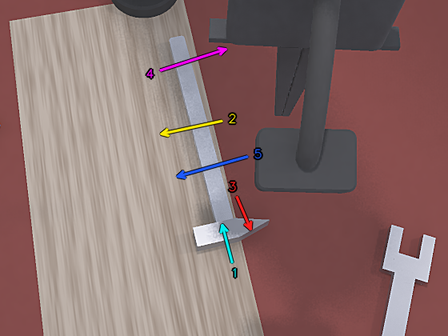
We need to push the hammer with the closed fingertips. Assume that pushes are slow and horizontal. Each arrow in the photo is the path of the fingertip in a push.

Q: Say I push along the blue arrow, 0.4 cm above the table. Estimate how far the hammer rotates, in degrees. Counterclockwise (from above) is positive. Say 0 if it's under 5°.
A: 37
